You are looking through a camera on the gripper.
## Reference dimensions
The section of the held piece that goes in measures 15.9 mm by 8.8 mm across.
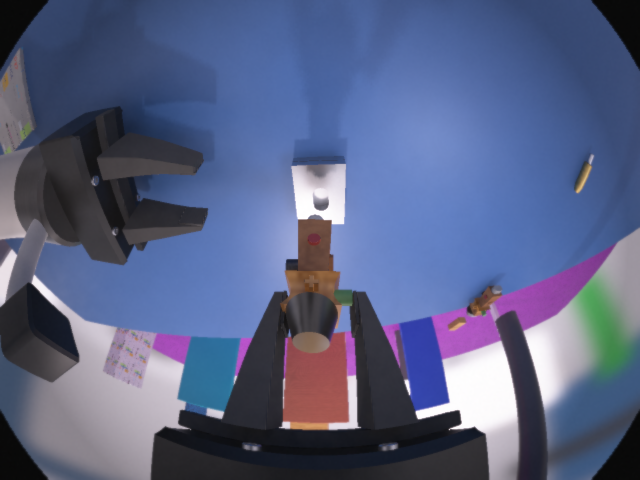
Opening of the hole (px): (320, 200)
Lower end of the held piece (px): (315, 225)
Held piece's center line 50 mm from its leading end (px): (311, 319)
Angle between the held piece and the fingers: 3°
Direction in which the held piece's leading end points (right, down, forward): [0.01, -0.74, 0.68]
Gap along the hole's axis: 22.5 mm
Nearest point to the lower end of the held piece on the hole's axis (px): (320, 225)
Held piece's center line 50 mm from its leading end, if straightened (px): (313, 316)
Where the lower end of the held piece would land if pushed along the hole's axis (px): (316, 200)

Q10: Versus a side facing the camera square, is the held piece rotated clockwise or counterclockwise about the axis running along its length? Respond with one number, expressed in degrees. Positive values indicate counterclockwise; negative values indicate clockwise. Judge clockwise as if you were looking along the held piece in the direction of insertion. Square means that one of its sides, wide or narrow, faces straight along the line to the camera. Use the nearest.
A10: 3

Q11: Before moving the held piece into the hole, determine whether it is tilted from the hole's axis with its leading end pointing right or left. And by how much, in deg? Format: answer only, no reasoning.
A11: Right, 1°

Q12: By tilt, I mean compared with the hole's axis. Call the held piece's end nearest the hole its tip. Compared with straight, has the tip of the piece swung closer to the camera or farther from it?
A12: closer

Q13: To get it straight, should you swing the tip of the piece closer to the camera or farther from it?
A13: farther

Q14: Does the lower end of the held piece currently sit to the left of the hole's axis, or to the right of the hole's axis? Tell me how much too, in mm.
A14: Left, 2.8 mm
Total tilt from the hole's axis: 3°
